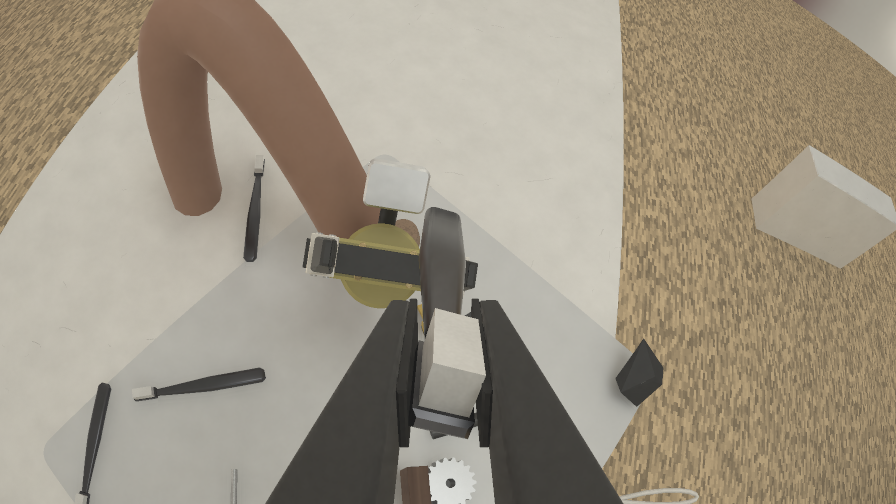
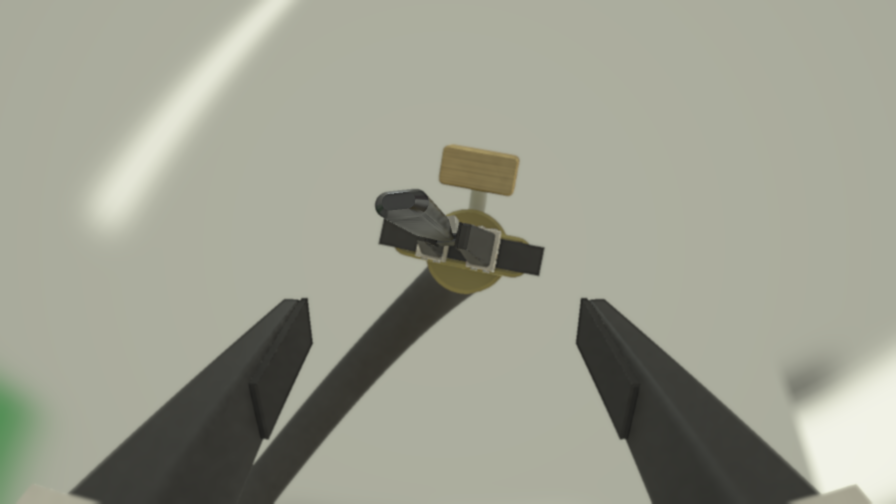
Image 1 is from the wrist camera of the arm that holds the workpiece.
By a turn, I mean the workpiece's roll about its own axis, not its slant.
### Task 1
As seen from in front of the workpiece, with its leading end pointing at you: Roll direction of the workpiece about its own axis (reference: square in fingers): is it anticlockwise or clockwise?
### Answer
anticlockwise

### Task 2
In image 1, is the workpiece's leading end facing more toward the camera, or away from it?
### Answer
away

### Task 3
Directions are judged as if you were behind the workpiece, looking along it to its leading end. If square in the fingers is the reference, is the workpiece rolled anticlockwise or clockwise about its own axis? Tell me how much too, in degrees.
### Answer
16° clockwise

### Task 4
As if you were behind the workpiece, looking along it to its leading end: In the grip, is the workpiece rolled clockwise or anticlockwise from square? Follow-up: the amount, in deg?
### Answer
16° clockwise
